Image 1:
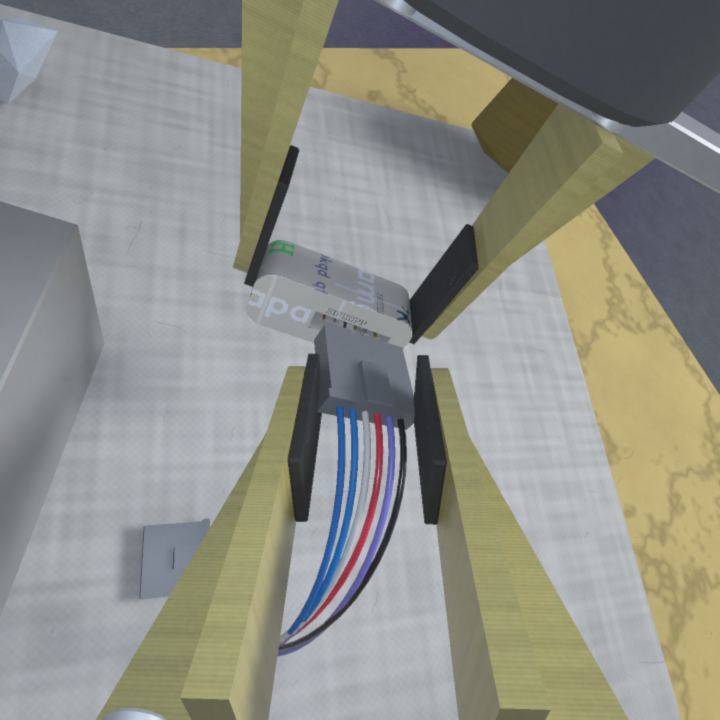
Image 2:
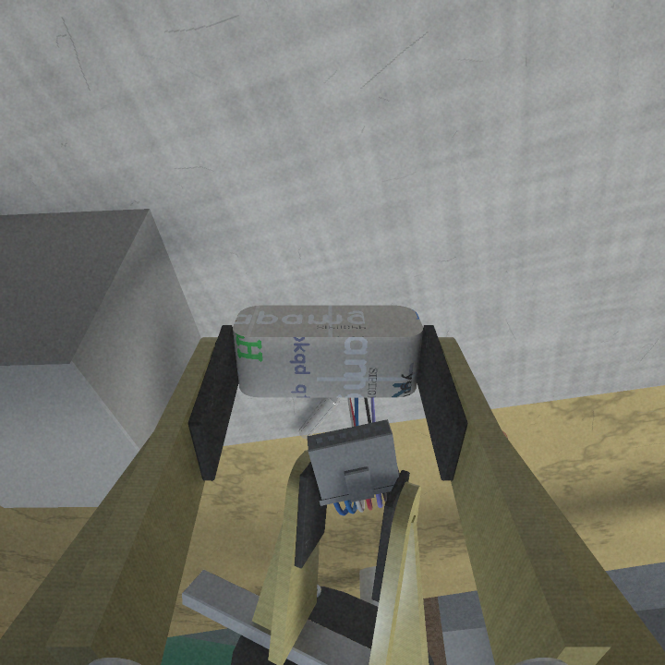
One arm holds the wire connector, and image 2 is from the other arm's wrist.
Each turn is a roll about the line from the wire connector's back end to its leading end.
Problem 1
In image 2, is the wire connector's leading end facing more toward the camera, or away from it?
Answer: toward

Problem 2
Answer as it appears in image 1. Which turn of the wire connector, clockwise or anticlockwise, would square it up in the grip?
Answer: anticlockwise

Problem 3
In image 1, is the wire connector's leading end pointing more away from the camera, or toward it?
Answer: away

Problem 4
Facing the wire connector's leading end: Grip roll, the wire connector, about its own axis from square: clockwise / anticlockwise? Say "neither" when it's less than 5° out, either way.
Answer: anticlockwise

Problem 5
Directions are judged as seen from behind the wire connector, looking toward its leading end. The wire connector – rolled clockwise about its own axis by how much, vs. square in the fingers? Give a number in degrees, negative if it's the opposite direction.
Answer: 30

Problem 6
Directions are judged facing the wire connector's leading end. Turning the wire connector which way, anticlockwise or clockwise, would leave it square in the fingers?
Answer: clockwise
